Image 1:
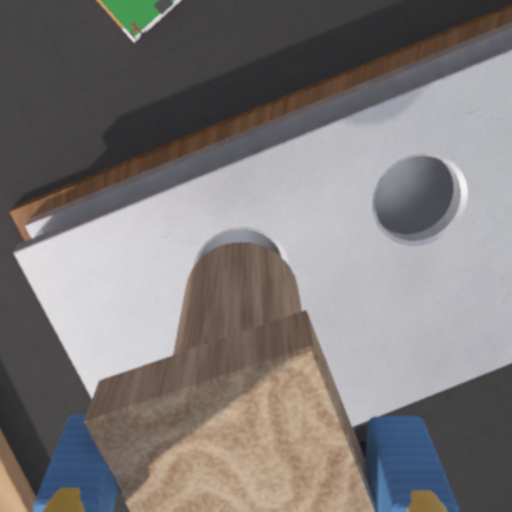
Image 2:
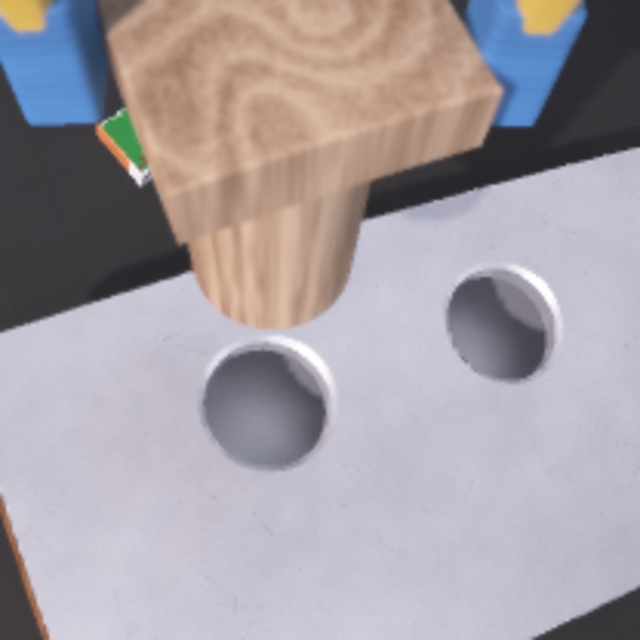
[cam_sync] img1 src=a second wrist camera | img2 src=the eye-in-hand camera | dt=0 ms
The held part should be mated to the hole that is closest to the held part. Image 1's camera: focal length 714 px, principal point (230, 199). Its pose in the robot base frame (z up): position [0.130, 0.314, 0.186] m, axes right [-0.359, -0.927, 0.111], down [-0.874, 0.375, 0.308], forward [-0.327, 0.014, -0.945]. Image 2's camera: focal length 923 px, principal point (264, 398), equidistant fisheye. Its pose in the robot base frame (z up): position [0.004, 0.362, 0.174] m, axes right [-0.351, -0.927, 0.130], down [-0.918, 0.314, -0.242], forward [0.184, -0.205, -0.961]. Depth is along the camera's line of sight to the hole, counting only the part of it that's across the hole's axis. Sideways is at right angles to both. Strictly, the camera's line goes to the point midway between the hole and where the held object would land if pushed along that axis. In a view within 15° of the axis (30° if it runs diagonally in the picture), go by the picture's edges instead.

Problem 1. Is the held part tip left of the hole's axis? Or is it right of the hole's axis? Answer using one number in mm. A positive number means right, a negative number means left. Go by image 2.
-10.6
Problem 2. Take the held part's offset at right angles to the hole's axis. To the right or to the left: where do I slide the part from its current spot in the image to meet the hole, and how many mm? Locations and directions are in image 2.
To the right, 10.6 mm
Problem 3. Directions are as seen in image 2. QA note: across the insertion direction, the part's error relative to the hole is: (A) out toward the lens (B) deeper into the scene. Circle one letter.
B
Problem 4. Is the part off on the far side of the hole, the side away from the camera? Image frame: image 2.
Yes
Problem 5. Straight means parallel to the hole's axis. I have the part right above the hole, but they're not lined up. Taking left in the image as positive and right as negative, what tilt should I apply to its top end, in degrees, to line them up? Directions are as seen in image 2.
-7°
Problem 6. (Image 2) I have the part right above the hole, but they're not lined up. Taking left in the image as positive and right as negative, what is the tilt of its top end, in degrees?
7°
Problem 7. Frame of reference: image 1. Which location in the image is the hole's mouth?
(240, 272)
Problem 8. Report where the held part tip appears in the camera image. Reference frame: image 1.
(241, 295)
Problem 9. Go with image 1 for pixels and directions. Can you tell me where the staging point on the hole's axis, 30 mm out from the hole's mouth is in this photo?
(255, 318)
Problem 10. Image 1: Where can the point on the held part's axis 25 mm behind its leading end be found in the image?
(241, 347)
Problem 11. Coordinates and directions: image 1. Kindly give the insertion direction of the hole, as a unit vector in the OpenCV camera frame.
[-0.11, -0.31, 0.94]
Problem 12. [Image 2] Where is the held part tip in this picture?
(272, 254)
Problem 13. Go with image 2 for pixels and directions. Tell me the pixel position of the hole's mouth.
(268, 402)
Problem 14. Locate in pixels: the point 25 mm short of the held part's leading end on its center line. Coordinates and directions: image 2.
(273, 184)
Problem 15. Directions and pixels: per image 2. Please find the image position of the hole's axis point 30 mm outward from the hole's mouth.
(291, 362)
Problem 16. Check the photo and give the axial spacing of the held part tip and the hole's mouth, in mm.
45.0
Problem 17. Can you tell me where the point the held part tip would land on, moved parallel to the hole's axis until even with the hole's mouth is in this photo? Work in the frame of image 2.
(243, 336)
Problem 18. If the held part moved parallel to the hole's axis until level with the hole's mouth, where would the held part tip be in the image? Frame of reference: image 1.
(222, 229)
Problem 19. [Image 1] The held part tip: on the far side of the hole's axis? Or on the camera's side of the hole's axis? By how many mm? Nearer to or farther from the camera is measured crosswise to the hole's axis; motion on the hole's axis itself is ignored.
15.3 mm to the camera's side
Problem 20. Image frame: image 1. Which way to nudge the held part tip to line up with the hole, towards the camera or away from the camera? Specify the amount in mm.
15.3 mm away
